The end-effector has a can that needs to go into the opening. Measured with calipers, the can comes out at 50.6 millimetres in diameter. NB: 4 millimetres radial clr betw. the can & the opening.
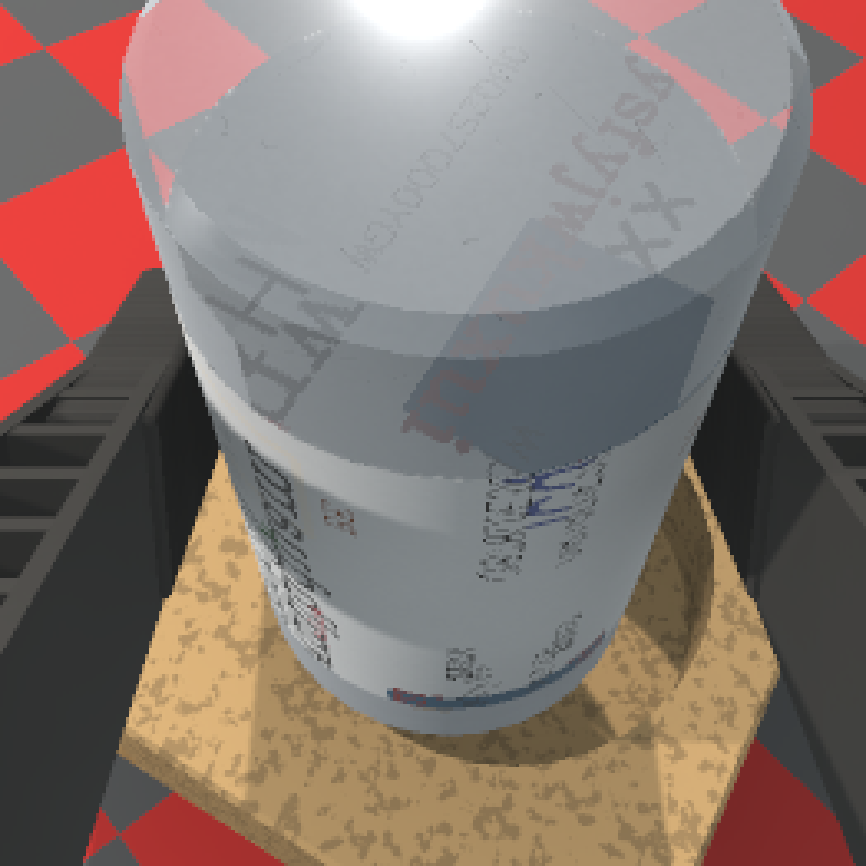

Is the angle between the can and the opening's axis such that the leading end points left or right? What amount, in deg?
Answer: 0°
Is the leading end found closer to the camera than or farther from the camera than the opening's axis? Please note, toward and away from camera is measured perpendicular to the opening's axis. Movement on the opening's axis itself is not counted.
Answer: Closer
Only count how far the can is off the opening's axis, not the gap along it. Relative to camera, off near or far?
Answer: Near
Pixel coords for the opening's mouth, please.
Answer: [504, 547]
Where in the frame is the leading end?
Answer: [448, 551]
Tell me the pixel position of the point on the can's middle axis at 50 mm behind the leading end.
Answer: [454, 374]
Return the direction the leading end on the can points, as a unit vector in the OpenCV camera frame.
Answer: [0.00, 0.56, 0.83]
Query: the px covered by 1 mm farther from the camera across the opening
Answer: 6.7
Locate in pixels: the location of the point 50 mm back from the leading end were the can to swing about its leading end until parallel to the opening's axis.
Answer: [454, 374]
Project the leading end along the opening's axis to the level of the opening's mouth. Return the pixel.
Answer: [448, 552]
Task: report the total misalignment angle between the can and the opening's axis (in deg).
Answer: 0°
